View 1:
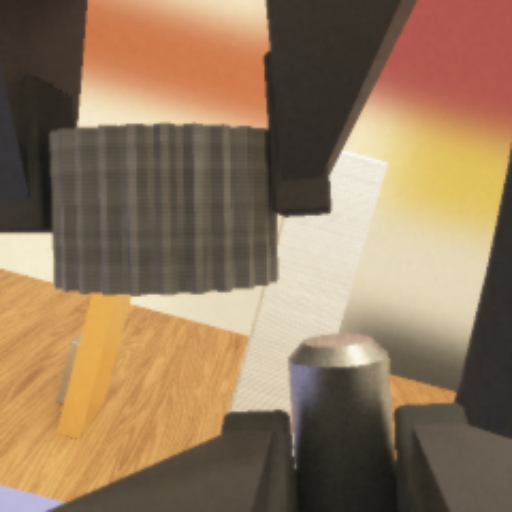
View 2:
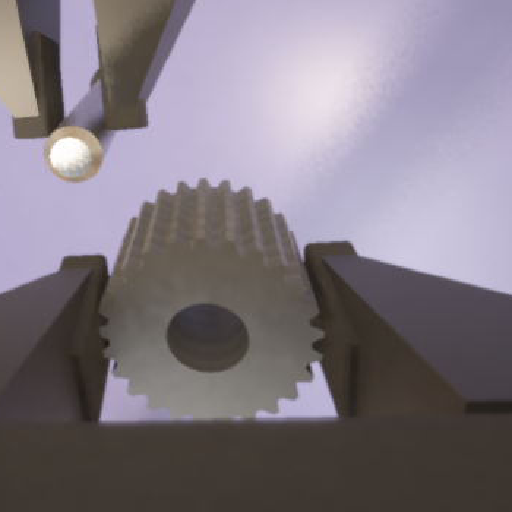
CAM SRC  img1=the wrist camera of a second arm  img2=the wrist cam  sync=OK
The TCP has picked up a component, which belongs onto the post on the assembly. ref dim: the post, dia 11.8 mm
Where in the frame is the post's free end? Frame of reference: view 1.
[336, 340]
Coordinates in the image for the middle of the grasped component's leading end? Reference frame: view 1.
[168, 281]
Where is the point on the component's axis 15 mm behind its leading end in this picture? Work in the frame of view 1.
[165, 180]
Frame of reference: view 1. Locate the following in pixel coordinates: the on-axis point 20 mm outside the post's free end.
[325, 170]
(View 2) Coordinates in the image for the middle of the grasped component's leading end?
[208, 259]
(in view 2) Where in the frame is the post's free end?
[71, 158]
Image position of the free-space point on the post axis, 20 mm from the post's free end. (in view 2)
[43, 202]
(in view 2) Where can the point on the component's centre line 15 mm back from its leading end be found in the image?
[207, 309]
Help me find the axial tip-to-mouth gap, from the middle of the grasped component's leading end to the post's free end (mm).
6.2 mm
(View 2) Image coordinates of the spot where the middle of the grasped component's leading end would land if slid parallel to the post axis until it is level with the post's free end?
[206, 242]
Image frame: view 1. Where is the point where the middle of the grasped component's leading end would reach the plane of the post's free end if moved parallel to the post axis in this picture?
[171, 322]
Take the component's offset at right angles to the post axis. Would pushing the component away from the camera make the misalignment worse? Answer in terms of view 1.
Yes
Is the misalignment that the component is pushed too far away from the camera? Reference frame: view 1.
Yes
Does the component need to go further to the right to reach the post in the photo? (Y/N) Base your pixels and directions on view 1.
Y
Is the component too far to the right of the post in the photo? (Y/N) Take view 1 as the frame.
N
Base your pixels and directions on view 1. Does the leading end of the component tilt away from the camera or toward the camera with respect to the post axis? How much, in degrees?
away, 1 deg
